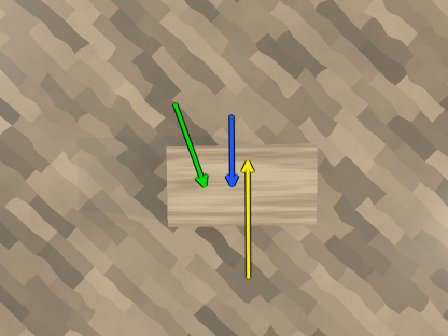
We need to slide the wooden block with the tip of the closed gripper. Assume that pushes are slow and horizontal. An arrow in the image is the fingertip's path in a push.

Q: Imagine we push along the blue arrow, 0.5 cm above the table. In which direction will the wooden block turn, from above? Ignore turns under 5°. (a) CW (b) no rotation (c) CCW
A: b
